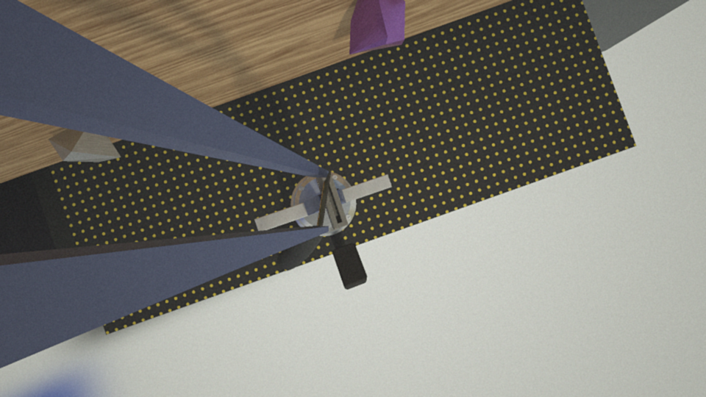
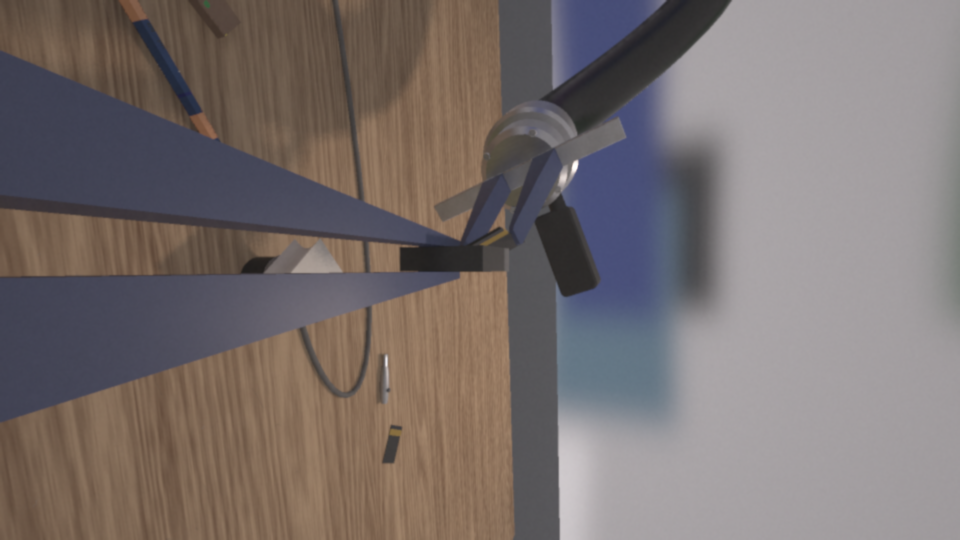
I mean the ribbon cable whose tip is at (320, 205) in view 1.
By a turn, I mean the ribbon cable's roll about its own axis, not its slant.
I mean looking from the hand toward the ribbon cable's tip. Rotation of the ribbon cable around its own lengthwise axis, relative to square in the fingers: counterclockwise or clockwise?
Clockwise
